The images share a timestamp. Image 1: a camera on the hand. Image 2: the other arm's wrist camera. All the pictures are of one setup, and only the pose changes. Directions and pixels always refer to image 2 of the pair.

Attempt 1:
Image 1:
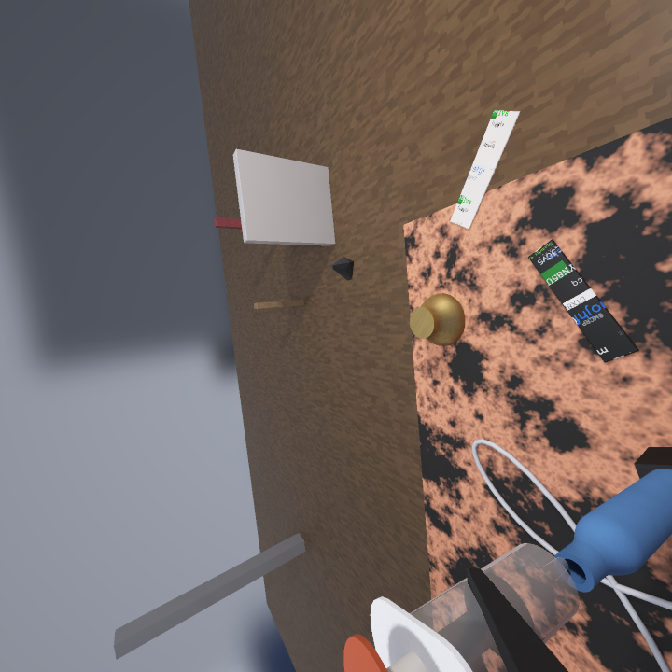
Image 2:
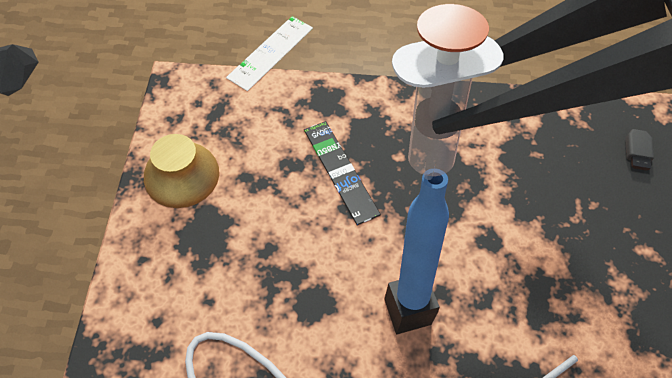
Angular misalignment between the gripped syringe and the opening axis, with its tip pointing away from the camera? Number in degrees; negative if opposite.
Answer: +1
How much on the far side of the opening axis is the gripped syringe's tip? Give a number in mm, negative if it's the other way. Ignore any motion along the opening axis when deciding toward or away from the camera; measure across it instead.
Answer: +0.2
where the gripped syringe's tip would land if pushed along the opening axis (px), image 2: x=428, y=176

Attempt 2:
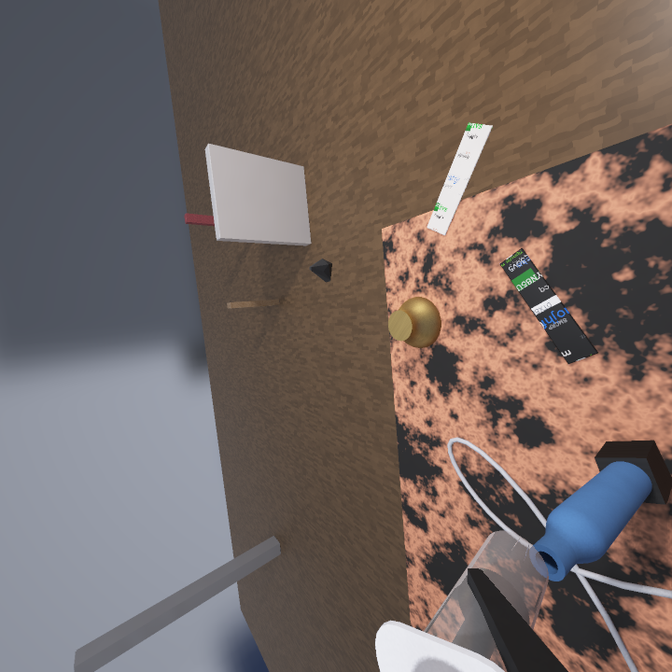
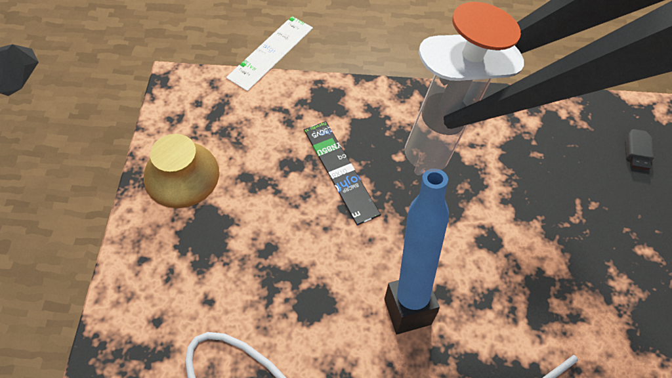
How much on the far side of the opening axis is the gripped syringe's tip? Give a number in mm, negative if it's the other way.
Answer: +1.9
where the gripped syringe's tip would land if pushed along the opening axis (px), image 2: x=418, y=172
